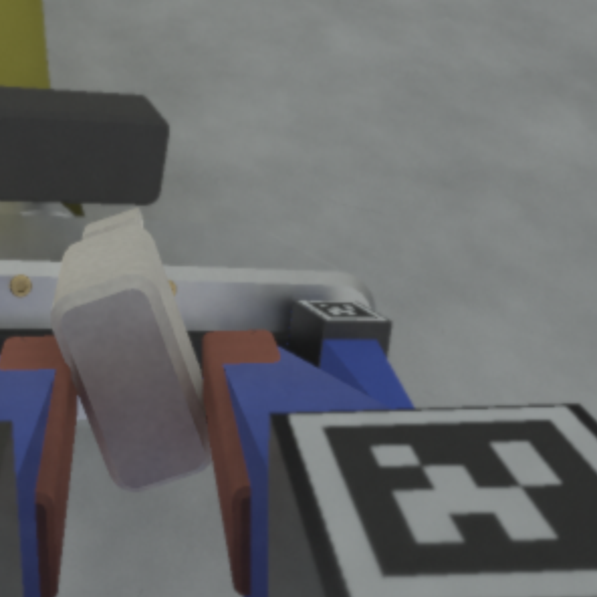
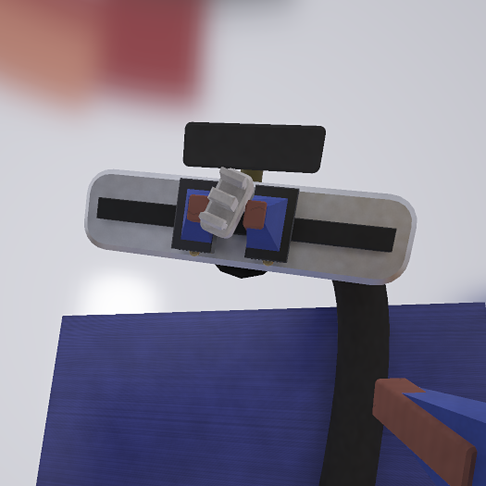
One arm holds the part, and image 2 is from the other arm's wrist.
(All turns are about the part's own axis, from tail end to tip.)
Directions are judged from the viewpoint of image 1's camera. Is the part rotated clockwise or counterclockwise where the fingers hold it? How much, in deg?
18° counterclockwise
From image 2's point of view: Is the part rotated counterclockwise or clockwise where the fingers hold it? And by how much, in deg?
18° clockwise
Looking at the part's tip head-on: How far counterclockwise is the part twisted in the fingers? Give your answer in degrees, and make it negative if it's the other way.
-18
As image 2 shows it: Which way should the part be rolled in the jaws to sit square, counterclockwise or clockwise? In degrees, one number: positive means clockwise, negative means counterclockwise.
-18
